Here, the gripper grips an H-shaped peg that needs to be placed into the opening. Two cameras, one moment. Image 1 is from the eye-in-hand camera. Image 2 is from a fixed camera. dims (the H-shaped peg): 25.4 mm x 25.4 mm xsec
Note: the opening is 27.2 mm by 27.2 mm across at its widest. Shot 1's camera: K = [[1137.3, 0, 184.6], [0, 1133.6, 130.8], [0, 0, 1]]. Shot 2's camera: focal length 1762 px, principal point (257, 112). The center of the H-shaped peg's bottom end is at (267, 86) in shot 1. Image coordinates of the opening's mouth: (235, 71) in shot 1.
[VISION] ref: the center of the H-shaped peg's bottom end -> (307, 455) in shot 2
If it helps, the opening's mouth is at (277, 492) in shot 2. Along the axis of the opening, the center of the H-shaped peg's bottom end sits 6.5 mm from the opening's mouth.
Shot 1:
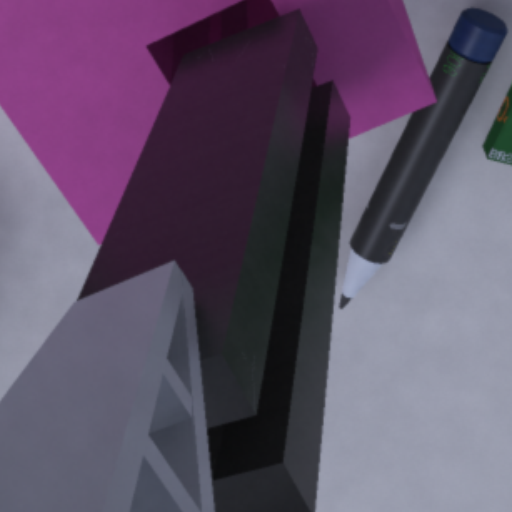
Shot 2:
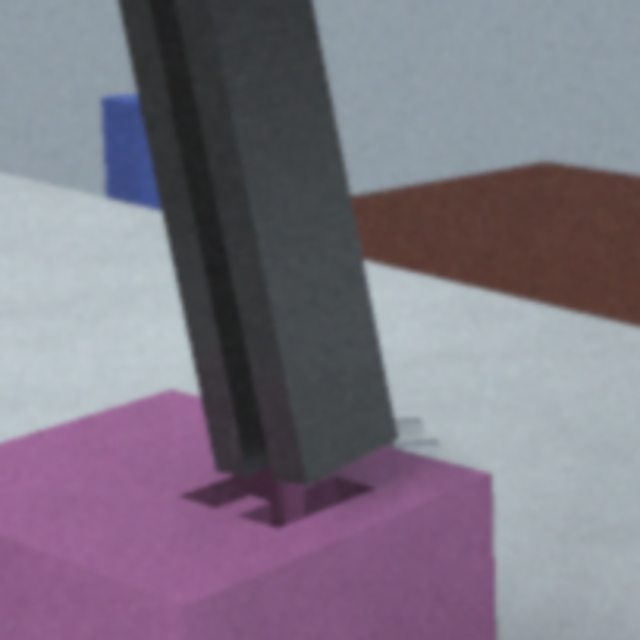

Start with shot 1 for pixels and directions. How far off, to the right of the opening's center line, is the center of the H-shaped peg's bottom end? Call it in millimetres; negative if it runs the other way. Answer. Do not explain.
+6
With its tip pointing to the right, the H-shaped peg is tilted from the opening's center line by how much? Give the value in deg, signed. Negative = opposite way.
+7.8
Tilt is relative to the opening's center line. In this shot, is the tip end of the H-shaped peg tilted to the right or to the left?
It's tilted to the right.
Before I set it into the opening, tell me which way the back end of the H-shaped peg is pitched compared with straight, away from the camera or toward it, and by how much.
Toward the camera by 4.4°
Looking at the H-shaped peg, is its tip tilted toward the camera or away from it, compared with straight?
away
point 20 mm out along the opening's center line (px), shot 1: (236, 119)
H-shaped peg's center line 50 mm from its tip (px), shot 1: (235, 212)
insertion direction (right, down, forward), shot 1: [0.03, -0.51, 0.86]
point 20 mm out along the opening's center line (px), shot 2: (272, 391)
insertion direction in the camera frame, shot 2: [0.04, 0.99, 0.13]
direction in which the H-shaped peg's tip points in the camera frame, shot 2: [0.20, 0.97, 0.11]
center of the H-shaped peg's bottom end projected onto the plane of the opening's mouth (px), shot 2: (308, 487)
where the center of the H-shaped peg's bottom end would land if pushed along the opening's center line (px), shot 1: (266, 71)
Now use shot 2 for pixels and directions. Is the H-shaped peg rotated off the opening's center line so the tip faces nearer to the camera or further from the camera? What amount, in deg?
nearer, 1.2°
